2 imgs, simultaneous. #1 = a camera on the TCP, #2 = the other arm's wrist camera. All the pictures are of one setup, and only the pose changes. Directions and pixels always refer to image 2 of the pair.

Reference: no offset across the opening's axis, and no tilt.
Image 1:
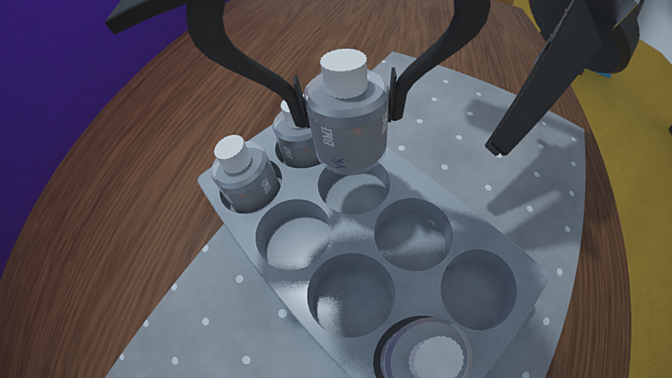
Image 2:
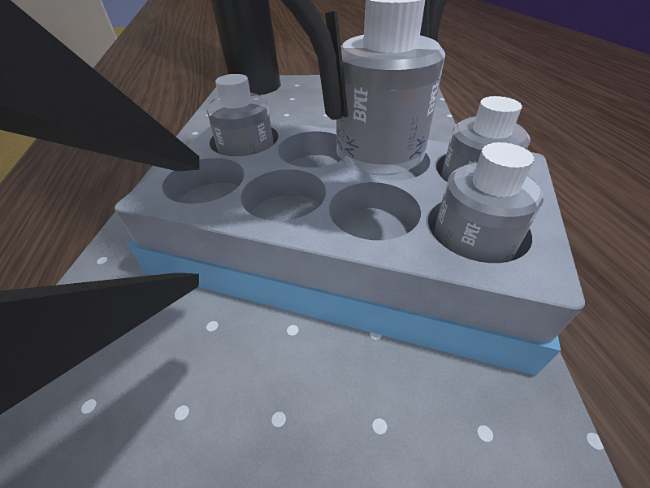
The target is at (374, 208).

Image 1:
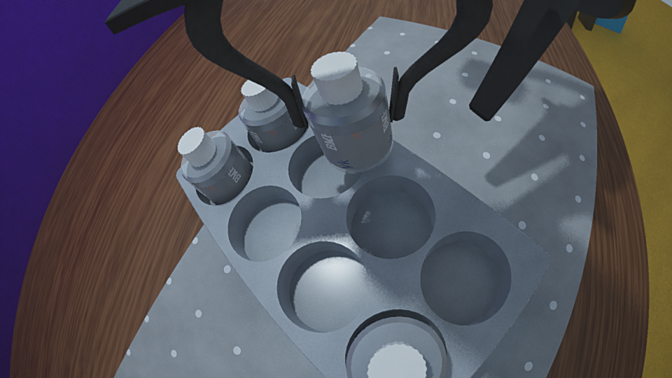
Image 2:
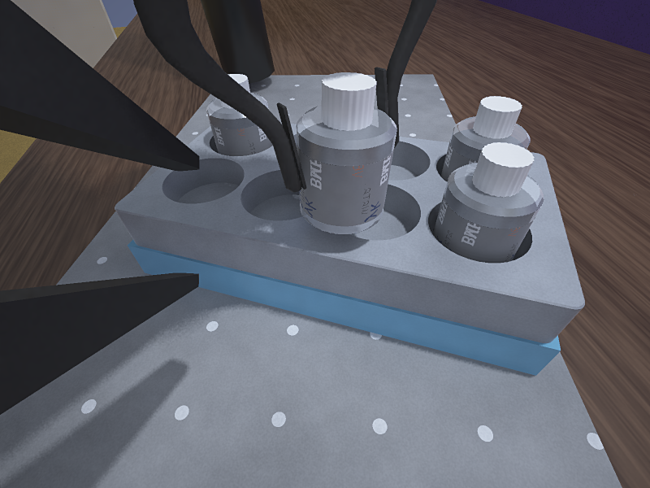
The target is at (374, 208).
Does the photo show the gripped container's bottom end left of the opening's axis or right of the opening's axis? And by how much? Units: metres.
0.0140 m left
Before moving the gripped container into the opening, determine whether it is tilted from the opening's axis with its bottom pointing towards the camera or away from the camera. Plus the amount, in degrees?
2° towards
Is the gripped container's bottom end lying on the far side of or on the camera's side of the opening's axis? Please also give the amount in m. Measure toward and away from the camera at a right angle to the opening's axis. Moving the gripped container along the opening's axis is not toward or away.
0.0121 m to the camera's side
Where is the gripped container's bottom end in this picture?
(341, 210)

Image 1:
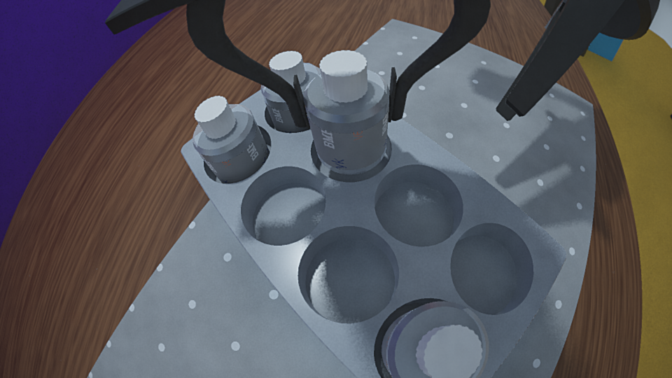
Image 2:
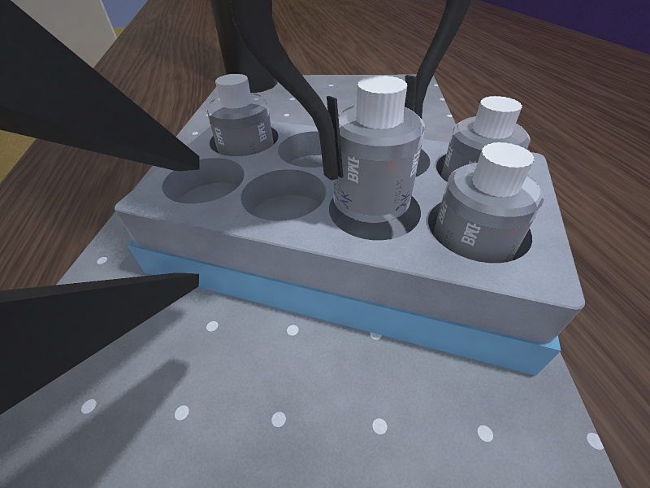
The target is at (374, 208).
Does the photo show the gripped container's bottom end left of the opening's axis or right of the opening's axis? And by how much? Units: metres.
0.0017 m left
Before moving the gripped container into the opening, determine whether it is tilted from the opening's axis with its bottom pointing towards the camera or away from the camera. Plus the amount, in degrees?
0°
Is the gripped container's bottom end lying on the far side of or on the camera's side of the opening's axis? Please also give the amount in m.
0.0017 m to the far side
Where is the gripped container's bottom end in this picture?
(371, 201)

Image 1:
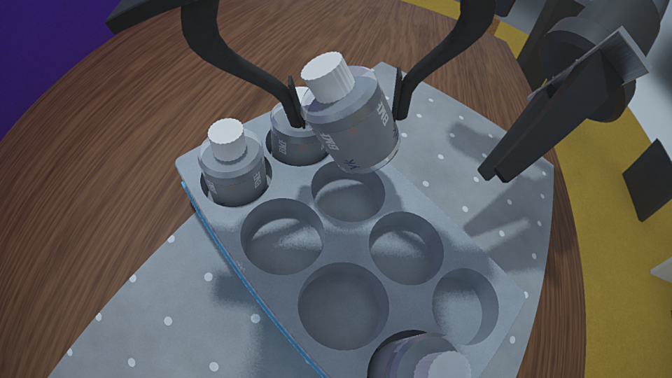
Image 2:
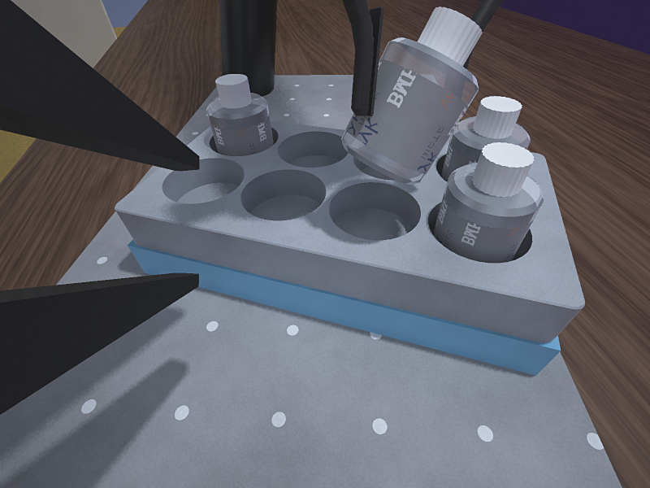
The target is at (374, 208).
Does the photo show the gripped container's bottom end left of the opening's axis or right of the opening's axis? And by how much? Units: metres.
0.0000 m
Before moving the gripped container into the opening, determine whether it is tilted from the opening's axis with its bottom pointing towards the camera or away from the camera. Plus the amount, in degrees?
23° towards
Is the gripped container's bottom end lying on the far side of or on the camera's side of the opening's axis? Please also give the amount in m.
0.0075 m to the camera's side
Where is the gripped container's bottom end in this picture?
(378, 164)

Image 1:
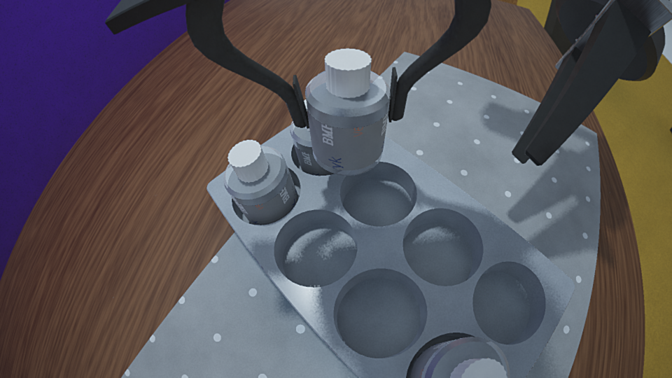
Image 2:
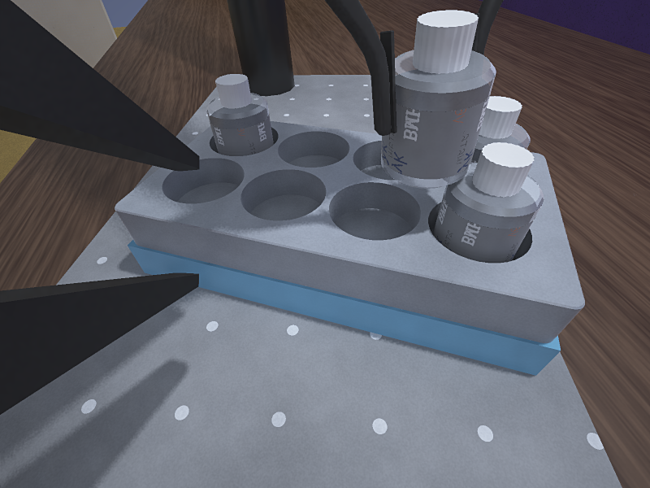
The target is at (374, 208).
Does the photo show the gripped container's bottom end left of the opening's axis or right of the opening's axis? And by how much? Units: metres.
0.0174 m right
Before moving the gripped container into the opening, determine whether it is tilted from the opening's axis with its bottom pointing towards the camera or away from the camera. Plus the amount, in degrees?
3° away
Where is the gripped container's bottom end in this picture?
(423, 165)

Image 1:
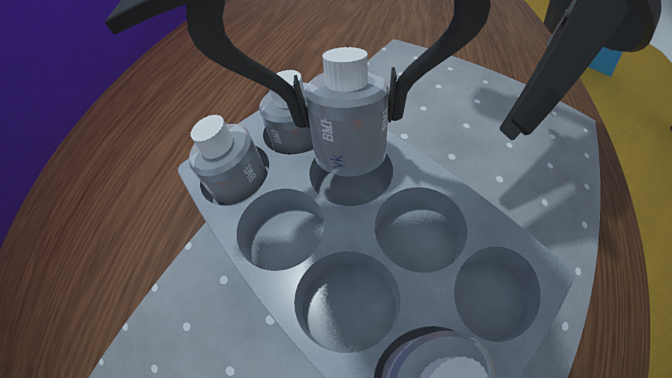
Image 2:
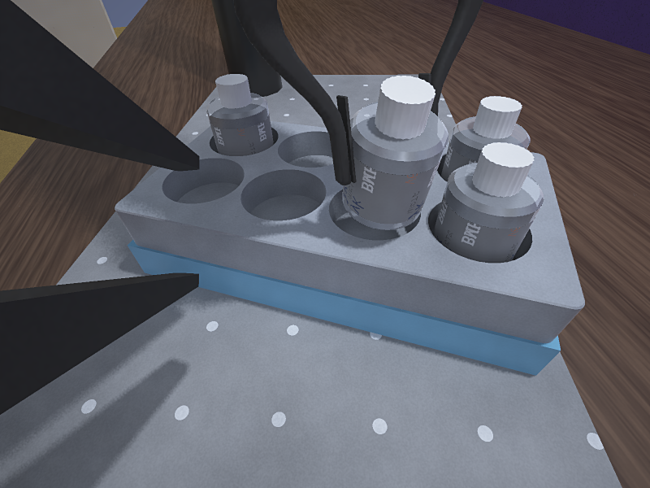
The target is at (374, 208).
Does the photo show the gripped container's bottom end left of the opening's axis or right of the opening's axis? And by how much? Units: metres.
0.0027 m right
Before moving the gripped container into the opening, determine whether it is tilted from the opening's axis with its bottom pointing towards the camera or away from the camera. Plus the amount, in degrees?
8° away
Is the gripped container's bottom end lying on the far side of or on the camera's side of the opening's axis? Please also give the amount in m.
0.0033 m to the camera's side
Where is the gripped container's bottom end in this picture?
(381, 202)
